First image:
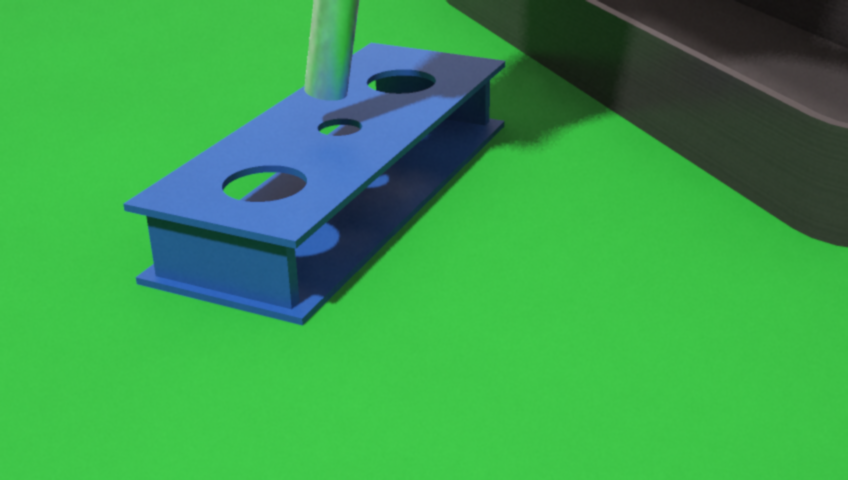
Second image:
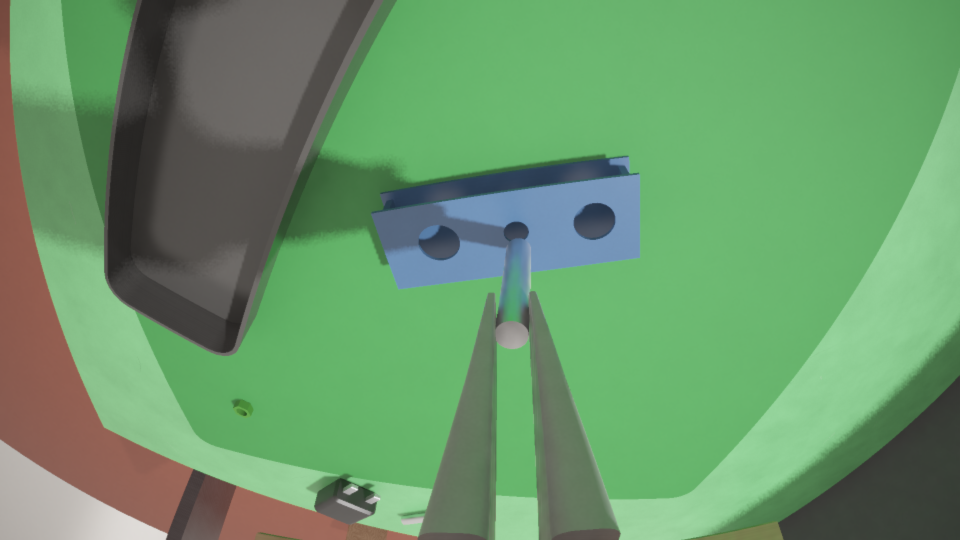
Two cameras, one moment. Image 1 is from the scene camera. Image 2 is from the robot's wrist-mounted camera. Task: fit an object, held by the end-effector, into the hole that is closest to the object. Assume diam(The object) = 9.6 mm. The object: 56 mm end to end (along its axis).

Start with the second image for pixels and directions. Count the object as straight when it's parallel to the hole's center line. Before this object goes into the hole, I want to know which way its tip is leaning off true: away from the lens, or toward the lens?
Away from the lens
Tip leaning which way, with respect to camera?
Away from the camera.
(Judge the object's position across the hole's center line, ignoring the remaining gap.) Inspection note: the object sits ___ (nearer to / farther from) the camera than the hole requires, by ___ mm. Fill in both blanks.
Farther from, 2.8 mm
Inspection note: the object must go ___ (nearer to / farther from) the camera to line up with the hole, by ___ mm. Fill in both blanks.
Nearer to, 2.8 mm
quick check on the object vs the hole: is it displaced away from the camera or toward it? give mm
away from the camera, 2.8 mm
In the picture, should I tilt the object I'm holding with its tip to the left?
Yes
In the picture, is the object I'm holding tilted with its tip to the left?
No
